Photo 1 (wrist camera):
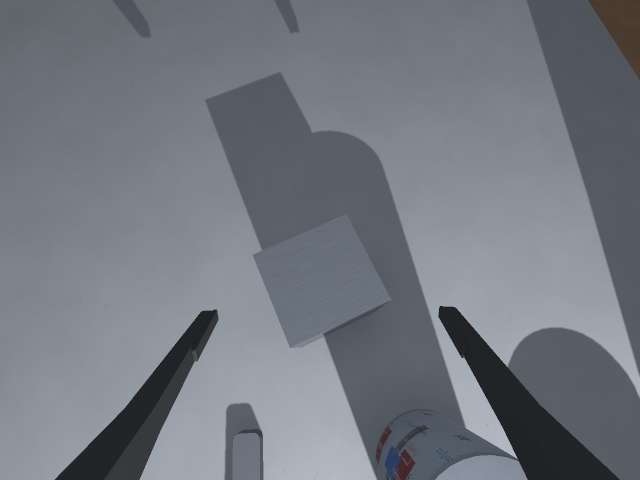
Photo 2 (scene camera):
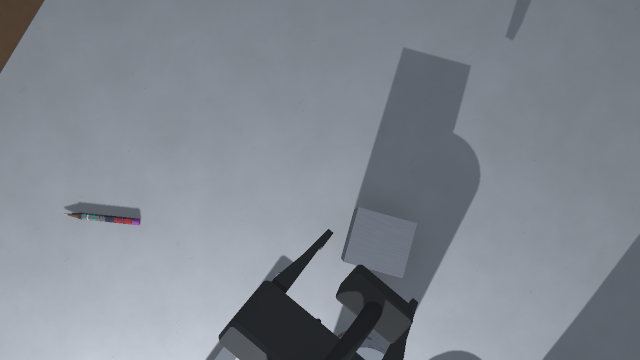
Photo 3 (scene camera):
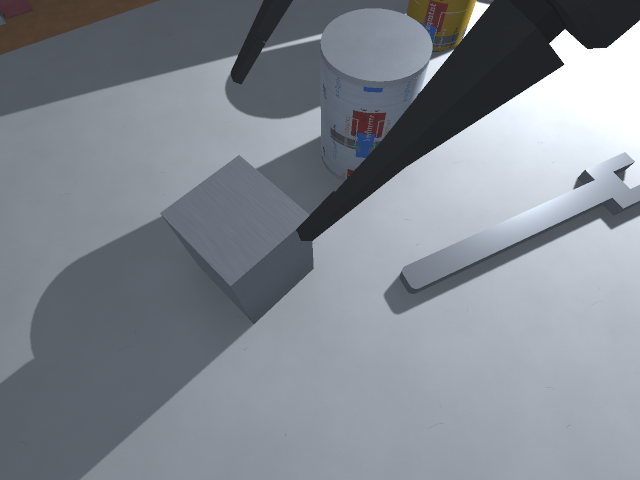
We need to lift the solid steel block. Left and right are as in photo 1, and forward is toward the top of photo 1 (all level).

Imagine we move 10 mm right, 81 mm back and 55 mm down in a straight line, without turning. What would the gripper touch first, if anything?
The can
